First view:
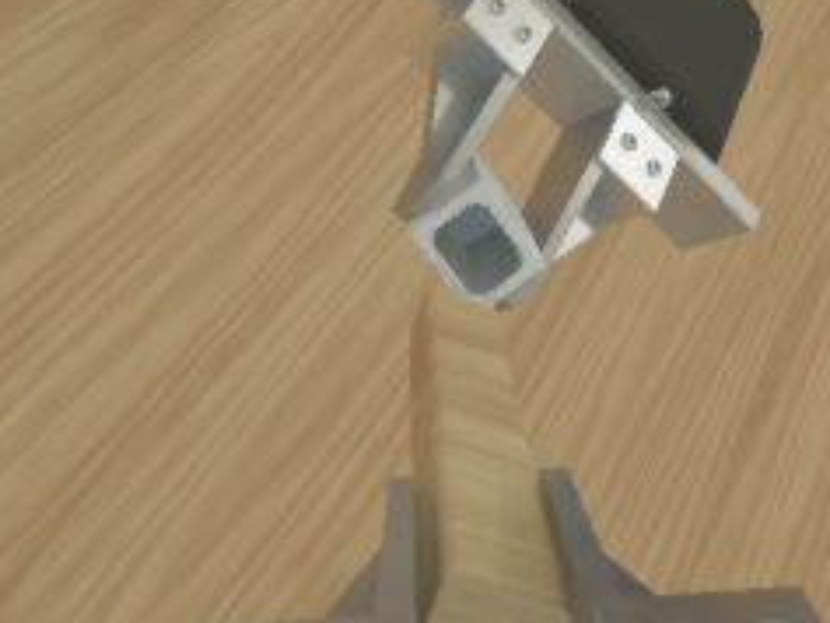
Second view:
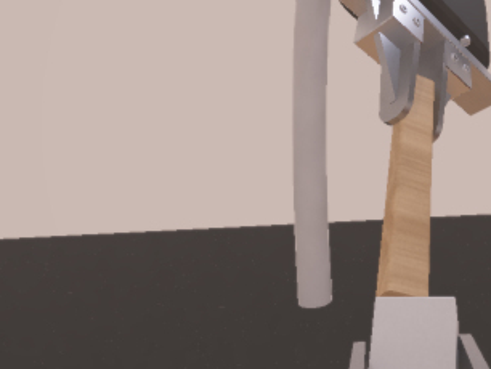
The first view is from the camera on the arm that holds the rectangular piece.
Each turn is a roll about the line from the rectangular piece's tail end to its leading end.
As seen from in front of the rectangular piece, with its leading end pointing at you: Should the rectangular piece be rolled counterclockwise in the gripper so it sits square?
no
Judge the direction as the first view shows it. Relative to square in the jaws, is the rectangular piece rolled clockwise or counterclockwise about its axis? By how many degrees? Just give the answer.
clockwise, 22.3°
